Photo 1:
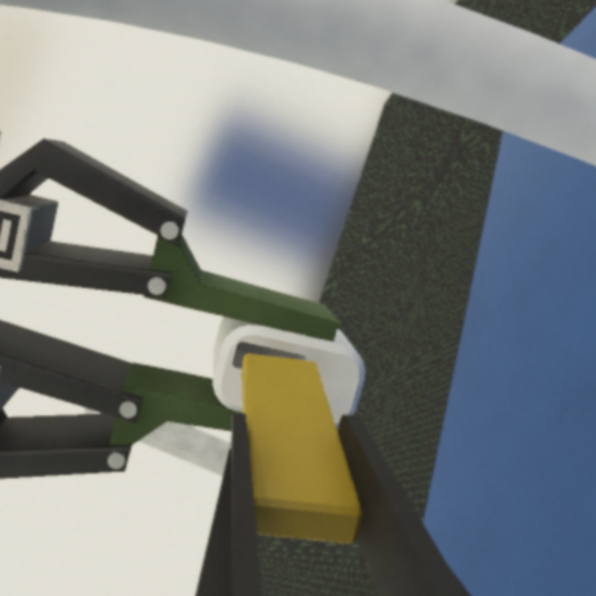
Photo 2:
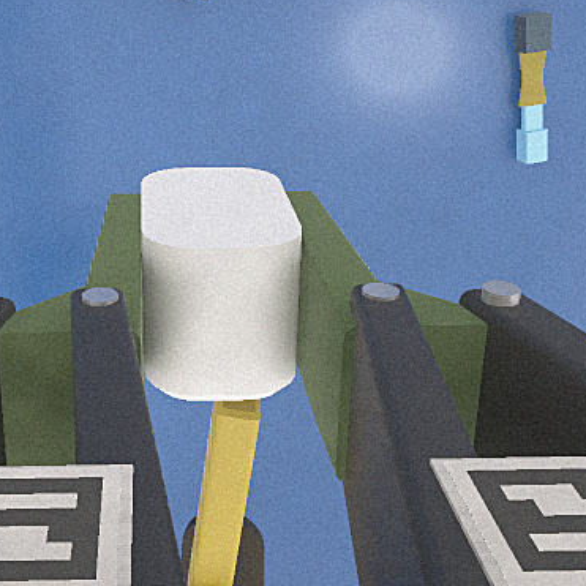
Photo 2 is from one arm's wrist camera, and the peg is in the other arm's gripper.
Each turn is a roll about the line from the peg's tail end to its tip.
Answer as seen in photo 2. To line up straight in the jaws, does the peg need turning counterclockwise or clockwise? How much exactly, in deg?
Clockwise, 6°
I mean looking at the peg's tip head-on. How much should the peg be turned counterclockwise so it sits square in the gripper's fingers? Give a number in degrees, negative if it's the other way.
-6
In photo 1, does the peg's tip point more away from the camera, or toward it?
Away
